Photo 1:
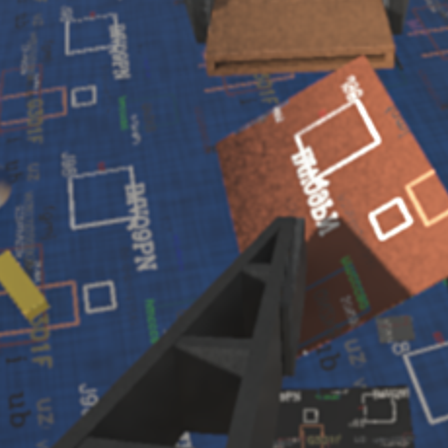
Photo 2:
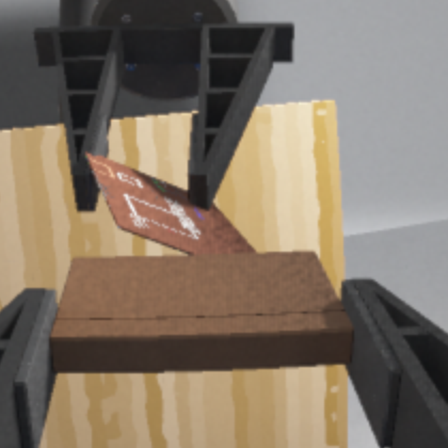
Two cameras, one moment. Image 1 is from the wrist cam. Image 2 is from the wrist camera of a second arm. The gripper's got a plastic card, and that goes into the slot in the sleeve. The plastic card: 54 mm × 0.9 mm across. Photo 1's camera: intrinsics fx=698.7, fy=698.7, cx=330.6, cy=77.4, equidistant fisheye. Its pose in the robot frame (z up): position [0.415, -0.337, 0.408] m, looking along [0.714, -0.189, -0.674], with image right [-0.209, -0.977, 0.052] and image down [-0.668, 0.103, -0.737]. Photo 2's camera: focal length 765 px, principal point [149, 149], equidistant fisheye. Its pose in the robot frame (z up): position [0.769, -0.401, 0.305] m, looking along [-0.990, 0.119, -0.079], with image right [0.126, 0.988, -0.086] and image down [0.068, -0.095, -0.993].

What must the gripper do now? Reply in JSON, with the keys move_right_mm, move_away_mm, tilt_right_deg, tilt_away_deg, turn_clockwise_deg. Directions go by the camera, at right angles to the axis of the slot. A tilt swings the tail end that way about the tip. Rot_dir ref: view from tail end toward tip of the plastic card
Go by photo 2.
{"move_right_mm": -3.6, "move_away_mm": -4.3, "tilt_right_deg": 12, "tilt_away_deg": 2, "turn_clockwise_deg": 27}

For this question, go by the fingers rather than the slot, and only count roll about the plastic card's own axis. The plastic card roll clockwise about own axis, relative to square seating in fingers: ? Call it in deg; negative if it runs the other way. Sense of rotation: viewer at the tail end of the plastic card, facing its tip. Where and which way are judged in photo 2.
-27

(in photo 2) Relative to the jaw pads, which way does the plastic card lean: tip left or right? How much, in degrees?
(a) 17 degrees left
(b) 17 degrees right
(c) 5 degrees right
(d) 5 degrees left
b

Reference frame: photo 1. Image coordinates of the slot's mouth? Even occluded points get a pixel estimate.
[300, 61]

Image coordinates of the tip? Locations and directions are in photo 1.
[288, 100]

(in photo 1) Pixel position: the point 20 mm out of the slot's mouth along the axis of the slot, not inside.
[301, 97]

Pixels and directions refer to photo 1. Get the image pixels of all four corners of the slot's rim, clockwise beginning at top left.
[213, 61], [386, 53], [386, 61], [214, 69]

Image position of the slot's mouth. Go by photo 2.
[194, 269]

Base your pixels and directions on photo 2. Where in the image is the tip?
[207, 260]

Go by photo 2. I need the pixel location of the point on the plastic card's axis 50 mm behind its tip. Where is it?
[168, 205]

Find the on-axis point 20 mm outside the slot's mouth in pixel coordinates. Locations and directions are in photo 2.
[191, 242]

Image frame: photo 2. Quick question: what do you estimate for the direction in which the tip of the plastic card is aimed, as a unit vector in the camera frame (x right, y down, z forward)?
[0.19, 0.24, -0.95]

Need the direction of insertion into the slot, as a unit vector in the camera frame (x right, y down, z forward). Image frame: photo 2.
[-0.02, 0.24, -0.97]

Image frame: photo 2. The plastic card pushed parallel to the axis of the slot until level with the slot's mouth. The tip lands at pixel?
[210, 283]

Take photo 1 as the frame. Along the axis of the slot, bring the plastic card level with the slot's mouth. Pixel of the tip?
[288, 72]

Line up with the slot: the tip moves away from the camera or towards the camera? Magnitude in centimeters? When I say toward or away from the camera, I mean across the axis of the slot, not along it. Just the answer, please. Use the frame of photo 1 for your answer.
Towards, 0.40 cm
